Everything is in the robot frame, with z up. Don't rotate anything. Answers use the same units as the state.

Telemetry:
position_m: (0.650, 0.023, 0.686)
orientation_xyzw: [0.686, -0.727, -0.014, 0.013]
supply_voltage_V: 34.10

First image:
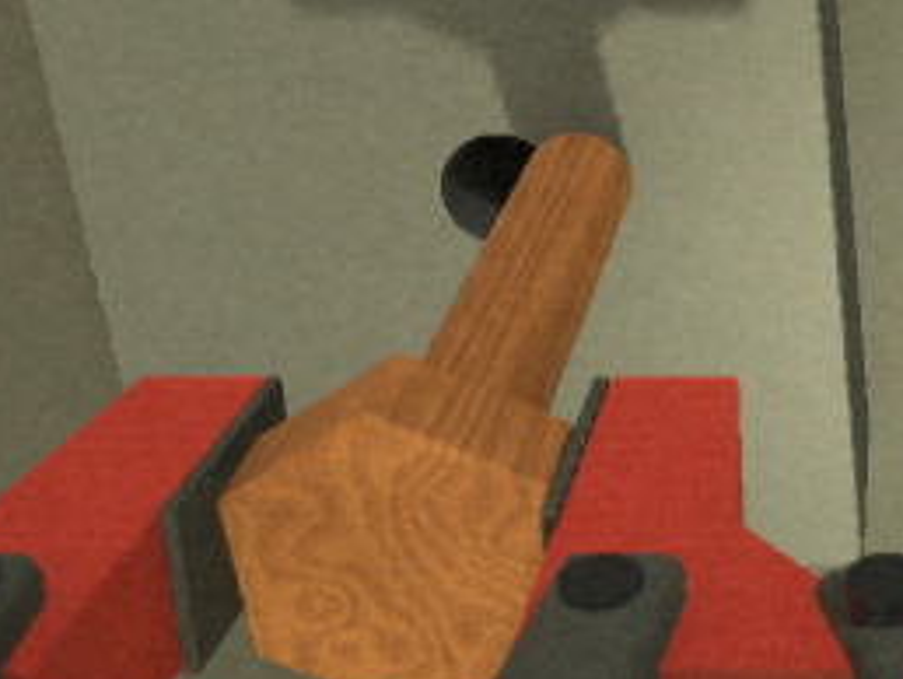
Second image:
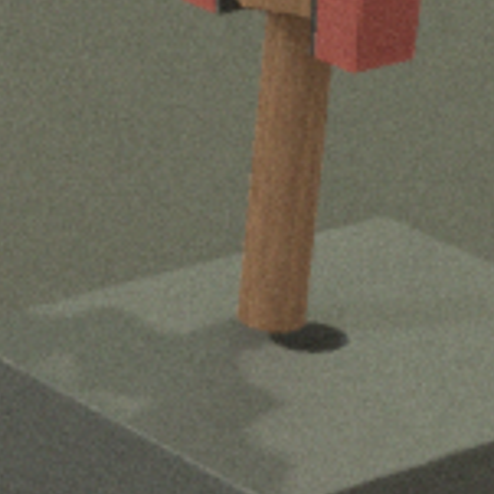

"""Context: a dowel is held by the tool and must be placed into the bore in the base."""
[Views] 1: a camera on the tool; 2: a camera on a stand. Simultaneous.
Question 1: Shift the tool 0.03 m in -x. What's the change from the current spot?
(-0.030, 0.000, 0.000)
